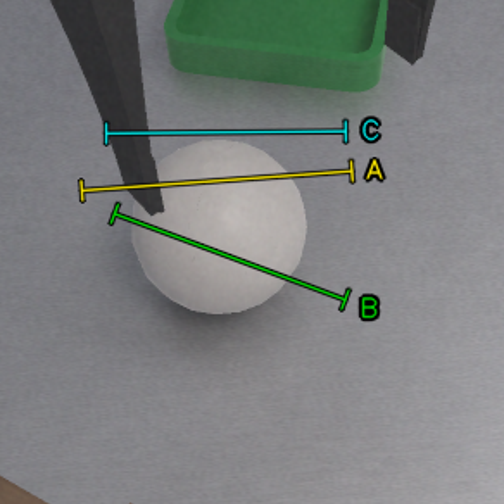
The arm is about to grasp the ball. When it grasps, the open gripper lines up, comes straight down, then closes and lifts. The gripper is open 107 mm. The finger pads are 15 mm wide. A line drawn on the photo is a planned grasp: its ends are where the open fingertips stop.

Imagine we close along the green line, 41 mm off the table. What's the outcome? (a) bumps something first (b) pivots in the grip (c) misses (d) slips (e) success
e
